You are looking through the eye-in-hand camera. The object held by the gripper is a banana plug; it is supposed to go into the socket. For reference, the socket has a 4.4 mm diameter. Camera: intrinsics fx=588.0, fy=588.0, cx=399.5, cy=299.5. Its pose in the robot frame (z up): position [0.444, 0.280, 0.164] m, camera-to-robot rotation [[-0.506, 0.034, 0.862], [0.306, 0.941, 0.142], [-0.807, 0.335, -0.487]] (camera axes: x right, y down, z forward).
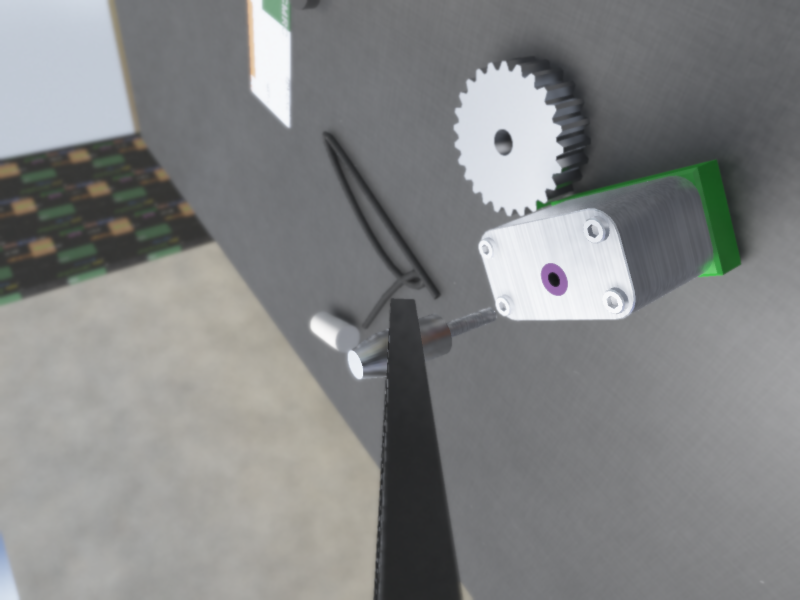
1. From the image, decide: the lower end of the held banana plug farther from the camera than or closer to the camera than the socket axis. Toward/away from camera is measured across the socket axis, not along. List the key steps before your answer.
Tip at [492, 314], socket at [554, 279]
Gap along the axis ≈ 22.9 mm
Pushed straight in, it lands at [551, 285]
Its miss has a component of 5.0 px farther from the camera
Scale that way ≈ 2.49 px/mm
Offset = 5.0 / 2.49 = 2.0 mm
So: farther

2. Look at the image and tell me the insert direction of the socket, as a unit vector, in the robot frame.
[0.00, 0.00, -1.00]

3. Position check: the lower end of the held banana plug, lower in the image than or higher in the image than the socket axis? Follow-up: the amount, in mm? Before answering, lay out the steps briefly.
Tip at [492, 314], socket at [554, 279]
Gap along the axis ≈ 22.9 mm
Pushed straight in, it lands at [551, 285]
Its miss has a component of 4.8 px down in the image
Scale that way ≈ 3.56 px/mm
Offset = 4.8 / 3.56 = 1.3 mm
So: lower, 1.3 mm

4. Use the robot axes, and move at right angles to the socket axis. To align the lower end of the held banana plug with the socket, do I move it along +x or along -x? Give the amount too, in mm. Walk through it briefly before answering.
Move down in the image ≈ -1.3 mm, along [-0.26, 0.97, 0.00]
Move farther from the camera ≈ -2.0 mm, along [0.97, 0.26, 0.00]
x: -1.3 × -0.26 + -2.0 × 0.97 = -1.6 mm
So: -x, 1.6 mm

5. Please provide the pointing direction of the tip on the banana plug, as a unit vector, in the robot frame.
[0.00, 0.07, -1.00]

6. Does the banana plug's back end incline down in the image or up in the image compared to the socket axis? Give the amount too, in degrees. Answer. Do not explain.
up, 4 degrees

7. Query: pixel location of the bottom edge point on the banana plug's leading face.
[494, 318]

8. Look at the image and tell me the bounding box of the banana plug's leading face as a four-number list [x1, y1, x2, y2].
[489, 308, 496, 319]

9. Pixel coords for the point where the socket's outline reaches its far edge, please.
[549, 281]

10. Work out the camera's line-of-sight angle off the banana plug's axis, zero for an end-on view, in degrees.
52 degrees

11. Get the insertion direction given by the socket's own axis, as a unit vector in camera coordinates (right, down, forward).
[0.81, -0.34, 0.49]

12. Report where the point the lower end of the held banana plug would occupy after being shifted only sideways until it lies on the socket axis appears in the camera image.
[494, 307]

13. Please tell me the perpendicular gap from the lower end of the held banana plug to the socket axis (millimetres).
2.4 mm
